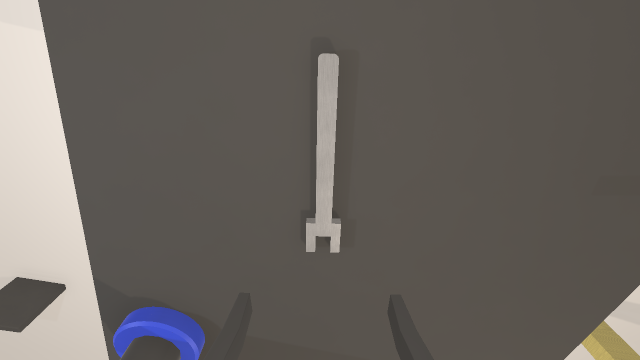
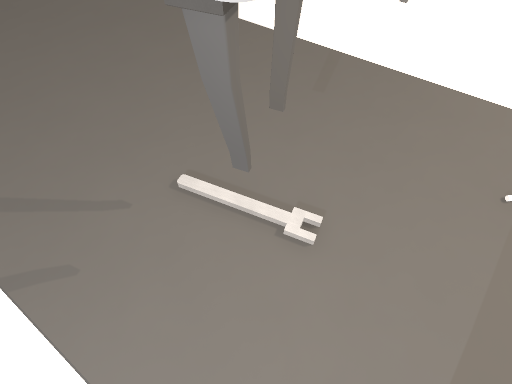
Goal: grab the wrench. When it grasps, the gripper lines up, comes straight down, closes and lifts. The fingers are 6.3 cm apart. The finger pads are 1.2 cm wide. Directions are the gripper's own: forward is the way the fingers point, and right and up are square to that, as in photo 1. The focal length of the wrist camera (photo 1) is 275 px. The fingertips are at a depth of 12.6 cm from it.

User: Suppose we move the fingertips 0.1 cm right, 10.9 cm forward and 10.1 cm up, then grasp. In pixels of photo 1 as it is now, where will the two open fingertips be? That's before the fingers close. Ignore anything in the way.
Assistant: (275, 52) and (372, 53)

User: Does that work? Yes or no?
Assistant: Yes

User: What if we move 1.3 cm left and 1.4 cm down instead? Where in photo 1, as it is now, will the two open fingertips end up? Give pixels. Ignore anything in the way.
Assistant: (227, 322) and (358, 323)

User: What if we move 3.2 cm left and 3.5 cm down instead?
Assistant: (195, 348) and (317, 350)

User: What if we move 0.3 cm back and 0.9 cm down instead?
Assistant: (251, 321) and (387, 322)

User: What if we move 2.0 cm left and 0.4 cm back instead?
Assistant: (203, 310) and (345, 311)
